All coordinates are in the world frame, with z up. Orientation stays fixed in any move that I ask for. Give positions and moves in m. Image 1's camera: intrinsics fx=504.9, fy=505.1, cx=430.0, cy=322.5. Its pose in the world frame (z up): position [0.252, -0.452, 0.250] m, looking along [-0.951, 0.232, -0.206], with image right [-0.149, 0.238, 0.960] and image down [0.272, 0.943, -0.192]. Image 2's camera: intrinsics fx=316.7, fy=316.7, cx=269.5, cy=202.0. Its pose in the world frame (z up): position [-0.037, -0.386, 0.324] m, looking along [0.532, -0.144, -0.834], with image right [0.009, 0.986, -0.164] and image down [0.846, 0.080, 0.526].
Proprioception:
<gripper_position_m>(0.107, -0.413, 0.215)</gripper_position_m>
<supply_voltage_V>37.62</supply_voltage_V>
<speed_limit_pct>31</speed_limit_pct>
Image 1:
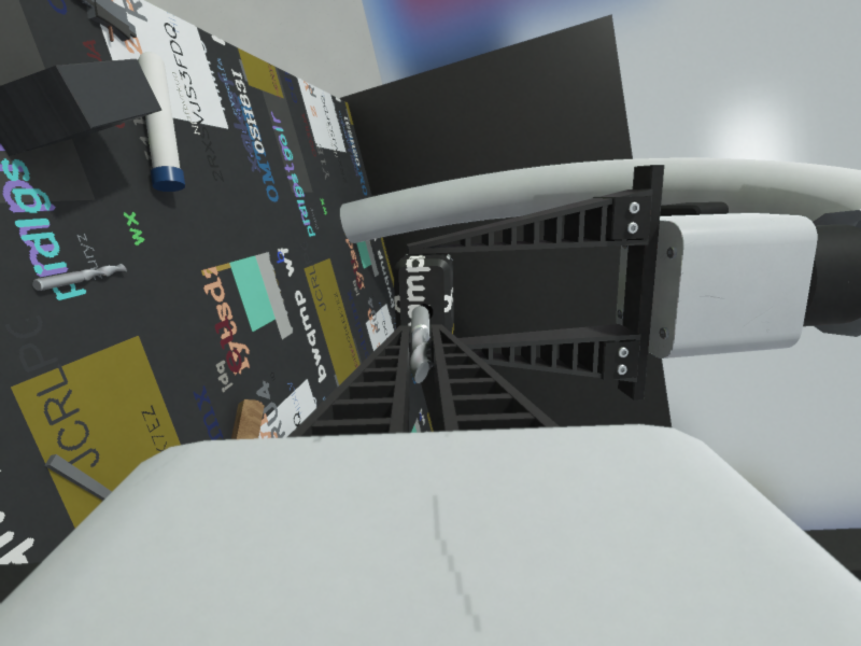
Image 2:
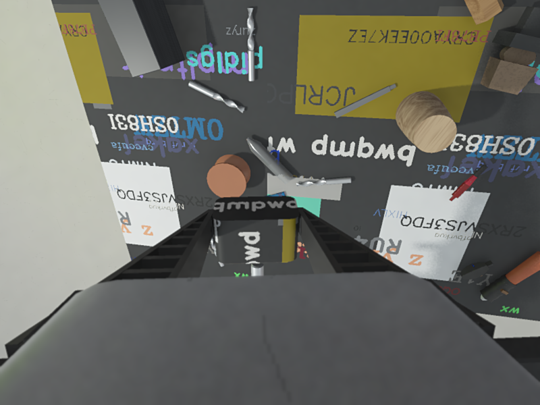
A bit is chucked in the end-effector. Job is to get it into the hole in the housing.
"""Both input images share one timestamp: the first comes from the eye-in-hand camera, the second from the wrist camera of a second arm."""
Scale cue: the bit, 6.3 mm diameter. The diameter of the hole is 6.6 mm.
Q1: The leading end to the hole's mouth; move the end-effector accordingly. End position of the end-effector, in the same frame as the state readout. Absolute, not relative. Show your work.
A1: Now at (0.107, -0.413, 0.215)
Move by (-0.007, 0.001, 0.000)
x: 0.107 - 0.007 = 0.100
y: -0.413 + 0.001 = -0.412
z: 0.215 + 0.000 = 0.215
=> (0.100, -0.412, 0.215)
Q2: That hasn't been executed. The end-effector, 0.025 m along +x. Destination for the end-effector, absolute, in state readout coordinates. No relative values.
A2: (0.132, -0.413, 0.215)
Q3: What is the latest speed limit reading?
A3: 31%
